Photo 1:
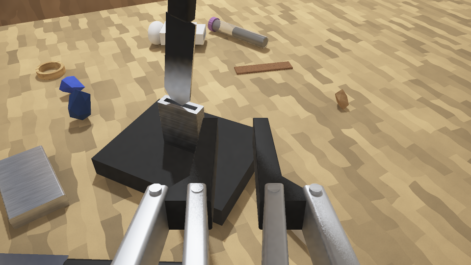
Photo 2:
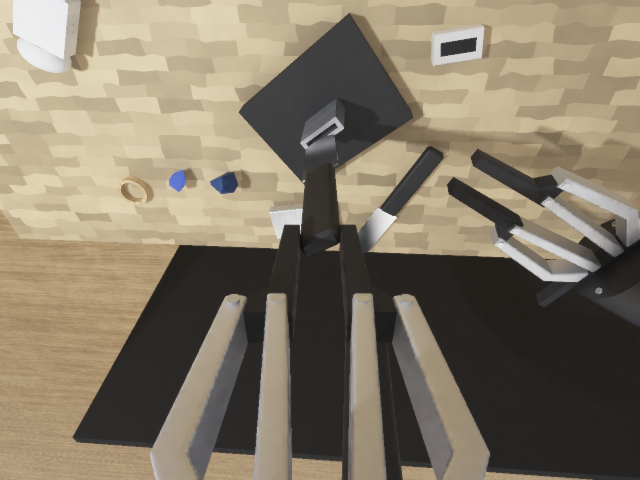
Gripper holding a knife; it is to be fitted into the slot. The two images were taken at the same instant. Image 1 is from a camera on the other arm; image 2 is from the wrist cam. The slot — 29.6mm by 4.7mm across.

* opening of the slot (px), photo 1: [180, 104]
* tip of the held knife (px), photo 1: [176, 102]
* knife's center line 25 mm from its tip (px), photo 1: [178, 75]
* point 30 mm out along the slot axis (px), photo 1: [176, 71]
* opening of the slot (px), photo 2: [321, 135]
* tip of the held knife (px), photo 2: [320, 139]
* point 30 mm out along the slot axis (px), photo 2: [319, 152]
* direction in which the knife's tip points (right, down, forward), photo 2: [0.00, -0.54, 0.84]
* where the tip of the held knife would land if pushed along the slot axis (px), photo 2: [320, 138]
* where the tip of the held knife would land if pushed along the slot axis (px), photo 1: [176, 104]
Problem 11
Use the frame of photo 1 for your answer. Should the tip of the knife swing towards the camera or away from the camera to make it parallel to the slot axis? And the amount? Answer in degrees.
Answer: 2° towards
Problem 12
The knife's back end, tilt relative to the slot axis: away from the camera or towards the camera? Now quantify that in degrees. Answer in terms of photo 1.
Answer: 2° towards
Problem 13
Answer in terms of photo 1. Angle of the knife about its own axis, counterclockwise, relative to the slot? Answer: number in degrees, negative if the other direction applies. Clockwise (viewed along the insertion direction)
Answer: -9
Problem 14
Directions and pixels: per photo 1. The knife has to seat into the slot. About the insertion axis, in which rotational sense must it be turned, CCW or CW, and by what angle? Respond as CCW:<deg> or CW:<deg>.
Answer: CCW:9
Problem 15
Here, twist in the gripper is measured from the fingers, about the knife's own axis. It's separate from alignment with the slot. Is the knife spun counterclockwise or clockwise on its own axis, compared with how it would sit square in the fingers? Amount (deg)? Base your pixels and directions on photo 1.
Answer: 29° counterclockwise
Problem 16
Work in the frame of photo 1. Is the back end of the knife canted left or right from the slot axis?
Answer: right
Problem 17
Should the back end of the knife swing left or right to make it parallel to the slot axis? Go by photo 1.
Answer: left
